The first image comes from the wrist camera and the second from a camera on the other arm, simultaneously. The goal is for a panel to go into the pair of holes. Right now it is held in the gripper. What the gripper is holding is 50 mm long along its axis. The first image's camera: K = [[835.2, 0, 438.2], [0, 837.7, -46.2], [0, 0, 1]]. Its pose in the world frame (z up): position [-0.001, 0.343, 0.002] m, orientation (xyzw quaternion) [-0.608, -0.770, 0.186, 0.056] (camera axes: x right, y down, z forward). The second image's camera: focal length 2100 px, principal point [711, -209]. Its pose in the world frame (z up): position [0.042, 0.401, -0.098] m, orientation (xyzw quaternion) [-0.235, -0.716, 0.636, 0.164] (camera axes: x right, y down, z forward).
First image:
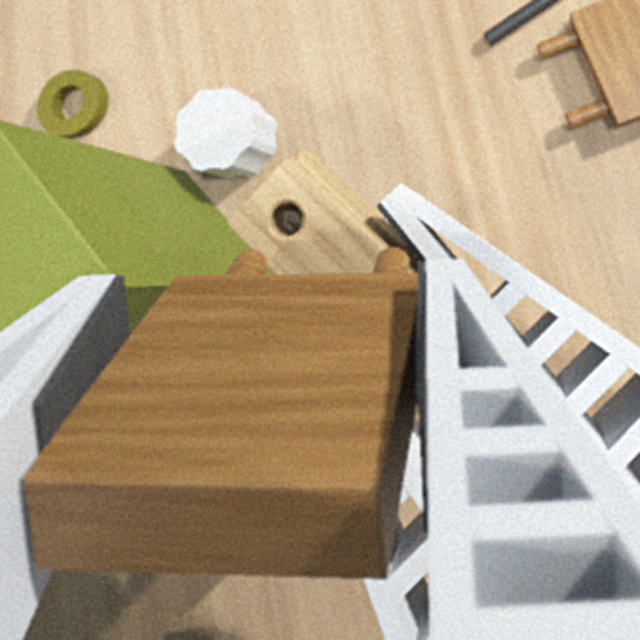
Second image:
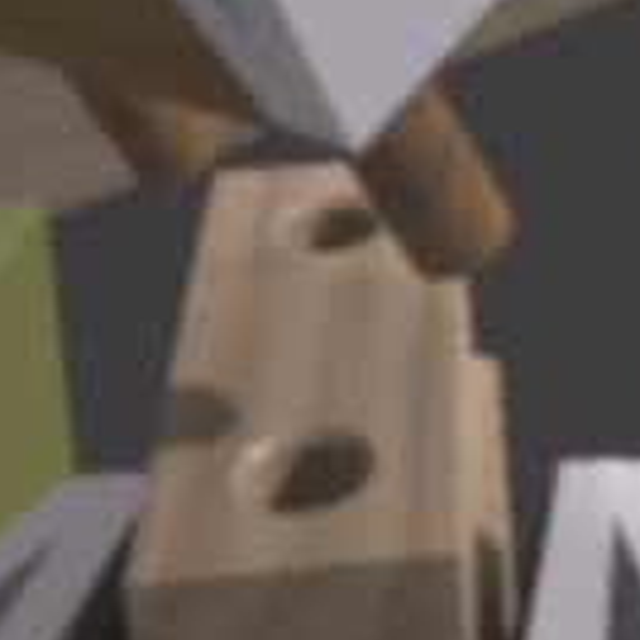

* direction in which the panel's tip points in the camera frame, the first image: [0.09, -0.15, 0.98]
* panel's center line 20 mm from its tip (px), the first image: [286, 340]
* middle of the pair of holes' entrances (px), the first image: [335, 267]
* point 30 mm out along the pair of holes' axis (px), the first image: [308, 291]

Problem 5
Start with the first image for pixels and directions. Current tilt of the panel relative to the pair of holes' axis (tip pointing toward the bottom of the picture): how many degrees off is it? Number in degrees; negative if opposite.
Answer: -23.5

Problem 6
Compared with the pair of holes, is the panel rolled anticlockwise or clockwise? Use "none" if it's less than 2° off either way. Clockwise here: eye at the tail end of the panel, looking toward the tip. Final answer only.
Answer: anticlockwise

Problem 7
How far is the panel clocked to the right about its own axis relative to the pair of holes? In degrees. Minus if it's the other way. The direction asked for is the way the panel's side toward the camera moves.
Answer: -43.8
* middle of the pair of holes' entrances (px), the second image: [318, 333]
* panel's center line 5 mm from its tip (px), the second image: [267, 128]
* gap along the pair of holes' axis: 6.3 mm
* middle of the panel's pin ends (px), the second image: [315, 200]
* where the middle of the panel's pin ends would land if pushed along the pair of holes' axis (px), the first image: [327, 257]

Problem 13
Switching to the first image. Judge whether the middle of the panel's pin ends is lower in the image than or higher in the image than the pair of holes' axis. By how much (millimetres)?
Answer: 1.5 mm higher
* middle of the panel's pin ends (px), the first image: [322, 261]

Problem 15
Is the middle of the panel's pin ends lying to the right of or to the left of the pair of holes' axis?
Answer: left

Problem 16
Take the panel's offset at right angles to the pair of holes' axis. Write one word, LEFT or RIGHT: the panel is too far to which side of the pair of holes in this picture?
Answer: LEFT

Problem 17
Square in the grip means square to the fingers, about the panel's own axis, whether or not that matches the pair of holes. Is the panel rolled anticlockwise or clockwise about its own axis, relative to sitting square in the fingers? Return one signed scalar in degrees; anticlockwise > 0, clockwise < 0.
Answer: +1.4

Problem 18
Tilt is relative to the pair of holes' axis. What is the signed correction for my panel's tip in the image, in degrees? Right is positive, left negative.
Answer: -5.6°

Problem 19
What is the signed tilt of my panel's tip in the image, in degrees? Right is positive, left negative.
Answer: 5.6°
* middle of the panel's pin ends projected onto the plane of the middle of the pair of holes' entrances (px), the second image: [325, 311]

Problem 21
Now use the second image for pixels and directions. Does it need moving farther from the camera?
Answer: No.
